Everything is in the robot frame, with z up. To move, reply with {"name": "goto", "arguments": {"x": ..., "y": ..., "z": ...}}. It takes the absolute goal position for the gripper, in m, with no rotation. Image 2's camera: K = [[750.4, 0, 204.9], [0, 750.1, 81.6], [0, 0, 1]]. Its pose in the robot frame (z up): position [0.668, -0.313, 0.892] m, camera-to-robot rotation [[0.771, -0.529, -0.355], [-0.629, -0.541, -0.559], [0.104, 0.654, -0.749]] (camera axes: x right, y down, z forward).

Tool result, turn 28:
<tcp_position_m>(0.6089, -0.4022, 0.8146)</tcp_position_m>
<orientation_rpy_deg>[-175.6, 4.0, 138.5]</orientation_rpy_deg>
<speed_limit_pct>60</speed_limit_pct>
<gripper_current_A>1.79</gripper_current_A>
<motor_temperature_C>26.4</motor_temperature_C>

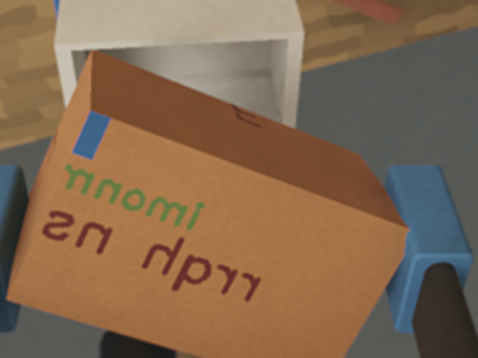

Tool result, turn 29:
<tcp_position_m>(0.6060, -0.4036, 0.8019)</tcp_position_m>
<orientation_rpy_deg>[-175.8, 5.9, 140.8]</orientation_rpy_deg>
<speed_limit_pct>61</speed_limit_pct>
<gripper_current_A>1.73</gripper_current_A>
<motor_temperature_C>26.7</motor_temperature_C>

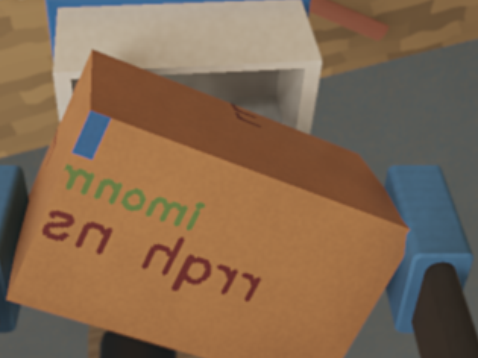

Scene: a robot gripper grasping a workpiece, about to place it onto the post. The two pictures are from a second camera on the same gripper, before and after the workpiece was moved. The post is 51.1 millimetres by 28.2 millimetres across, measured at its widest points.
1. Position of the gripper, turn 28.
(0.6089, -0.4022, 0.8146)

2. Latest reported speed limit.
61%

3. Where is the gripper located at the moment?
(0.6060, -0.4036, 0.8019)
